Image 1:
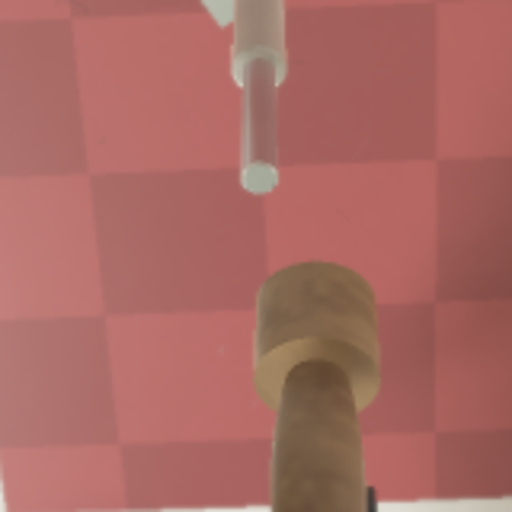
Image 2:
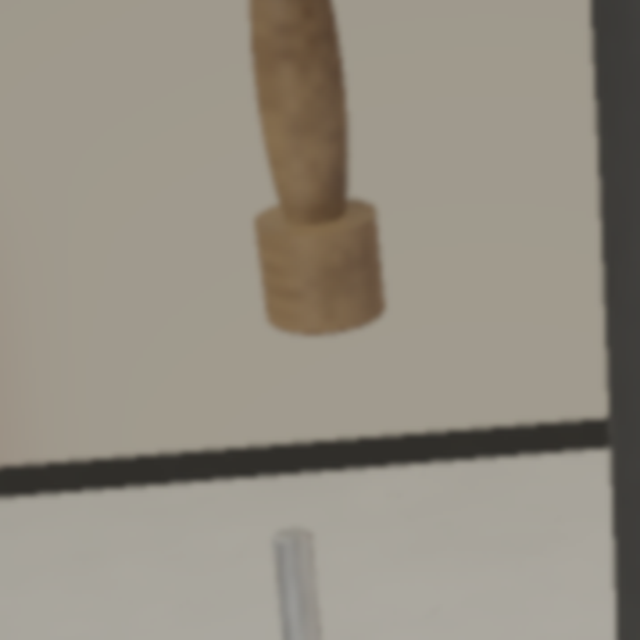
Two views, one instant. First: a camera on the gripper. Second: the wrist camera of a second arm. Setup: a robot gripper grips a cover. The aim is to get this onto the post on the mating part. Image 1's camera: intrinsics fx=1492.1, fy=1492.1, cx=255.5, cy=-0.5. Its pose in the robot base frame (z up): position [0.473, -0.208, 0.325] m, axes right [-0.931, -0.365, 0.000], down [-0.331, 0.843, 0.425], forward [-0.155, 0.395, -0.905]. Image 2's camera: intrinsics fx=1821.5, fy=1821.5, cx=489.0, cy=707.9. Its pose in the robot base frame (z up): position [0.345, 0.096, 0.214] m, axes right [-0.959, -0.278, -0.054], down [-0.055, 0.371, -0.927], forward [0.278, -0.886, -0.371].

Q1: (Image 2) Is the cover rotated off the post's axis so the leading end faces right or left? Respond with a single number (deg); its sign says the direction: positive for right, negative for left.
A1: +2
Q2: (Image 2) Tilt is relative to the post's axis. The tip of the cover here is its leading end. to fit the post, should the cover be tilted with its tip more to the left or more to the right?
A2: left
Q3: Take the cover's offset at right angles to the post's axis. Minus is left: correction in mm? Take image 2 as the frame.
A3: -7 mm
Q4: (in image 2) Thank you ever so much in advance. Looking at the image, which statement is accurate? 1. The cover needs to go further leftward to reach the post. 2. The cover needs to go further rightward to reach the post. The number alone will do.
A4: 1
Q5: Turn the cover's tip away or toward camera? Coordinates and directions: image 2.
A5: toward
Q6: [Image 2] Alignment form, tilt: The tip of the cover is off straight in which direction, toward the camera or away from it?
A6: The tip is off straight by 10° away from the camera.
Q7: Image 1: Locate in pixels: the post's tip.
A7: (259, 179)
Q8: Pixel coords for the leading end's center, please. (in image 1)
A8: (315, 302)
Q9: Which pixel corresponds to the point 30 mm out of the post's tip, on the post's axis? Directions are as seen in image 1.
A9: (260, 315)
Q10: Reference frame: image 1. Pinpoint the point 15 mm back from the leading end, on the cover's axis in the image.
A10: (316, 402)
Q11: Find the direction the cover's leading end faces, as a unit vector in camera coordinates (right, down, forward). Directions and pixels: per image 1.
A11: [0.03, -0.58, 0.81]
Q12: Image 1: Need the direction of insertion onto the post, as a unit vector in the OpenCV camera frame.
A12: [0.00, -0.42, 0.91]
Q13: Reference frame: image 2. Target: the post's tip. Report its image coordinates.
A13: (291, 532)
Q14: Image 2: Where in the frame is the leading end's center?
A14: (326, 314)
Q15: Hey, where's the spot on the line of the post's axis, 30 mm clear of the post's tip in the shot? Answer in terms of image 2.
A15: (267, 290)
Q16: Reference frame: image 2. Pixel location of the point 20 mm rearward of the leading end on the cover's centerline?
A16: (307, 146)
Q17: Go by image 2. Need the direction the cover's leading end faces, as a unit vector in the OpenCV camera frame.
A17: [0.06, 0.84, 0.53]
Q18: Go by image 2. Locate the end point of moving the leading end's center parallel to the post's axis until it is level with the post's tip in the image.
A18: (345, 529)
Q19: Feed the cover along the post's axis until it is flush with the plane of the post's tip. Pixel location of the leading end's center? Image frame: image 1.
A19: (308, 182)
